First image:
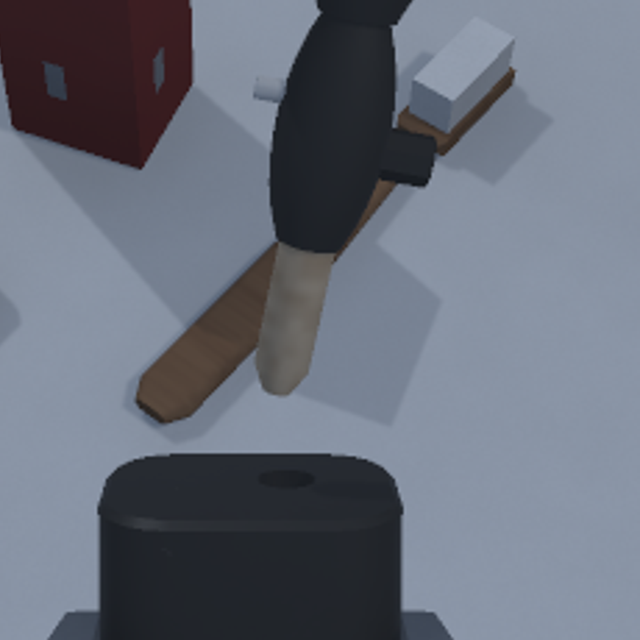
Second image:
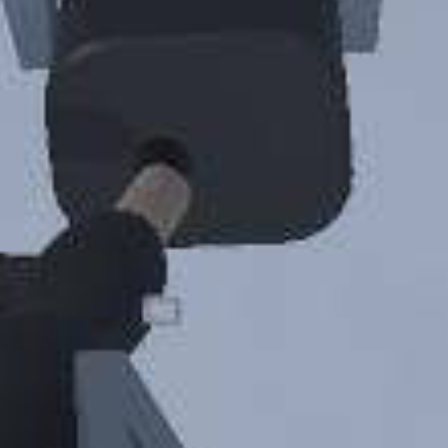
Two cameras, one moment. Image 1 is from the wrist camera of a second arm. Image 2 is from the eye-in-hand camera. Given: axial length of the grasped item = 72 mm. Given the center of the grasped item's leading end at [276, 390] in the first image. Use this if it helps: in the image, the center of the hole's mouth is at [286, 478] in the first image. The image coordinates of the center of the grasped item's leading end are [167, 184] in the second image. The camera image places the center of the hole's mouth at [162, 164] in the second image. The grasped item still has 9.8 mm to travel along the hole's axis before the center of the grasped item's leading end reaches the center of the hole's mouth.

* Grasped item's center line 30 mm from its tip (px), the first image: [341, 86]
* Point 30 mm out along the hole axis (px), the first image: [287, 175]
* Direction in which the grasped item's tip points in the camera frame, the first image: [-0.19, 0.94, 0.28]
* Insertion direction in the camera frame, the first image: [0.00, 0.99, 0.13]
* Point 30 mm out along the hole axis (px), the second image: [151, 337]
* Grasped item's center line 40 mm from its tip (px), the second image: [42, 367]
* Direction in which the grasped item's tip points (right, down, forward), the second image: [0.32, -0.17, 0.93]
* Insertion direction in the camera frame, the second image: [0.12, -0.32, 0.94]
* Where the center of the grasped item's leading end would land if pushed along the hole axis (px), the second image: [170, 134]
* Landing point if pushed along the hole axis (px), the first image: [276, 488]
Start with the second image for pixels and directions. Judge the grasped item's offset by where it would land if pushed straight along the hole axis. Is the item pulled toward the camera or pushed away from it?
pulled
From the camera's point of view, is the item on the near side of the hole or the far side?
The near side.
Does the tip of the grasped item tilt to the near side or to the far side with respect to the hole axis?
Far side
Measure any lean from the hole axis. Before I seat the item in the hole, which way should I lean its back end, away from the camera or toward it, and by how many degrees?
Away from the camera, by 7 degrees.
